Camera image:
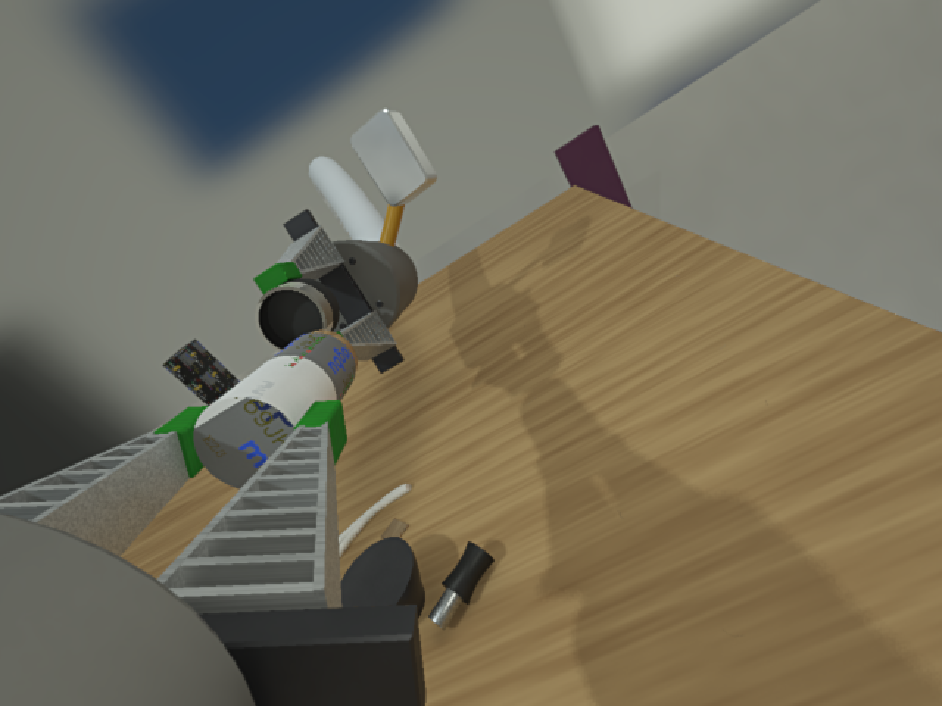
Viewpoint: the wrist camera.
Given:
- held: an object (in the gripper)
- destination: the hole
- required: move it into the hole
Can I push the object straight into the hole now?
Not yet. Move the object 16 mm to the left and 18 mm toward the top of the picture. Then push it straight in.

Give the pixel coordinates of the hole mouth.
(290, 321)

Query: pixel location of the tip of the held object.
(326, 359)

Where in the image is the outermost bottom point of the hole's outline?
(294, 351)

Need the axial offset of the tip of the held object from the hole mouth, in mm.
4 mm

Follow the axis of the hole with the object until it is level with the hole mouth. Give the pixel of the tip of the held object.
(329, 357)
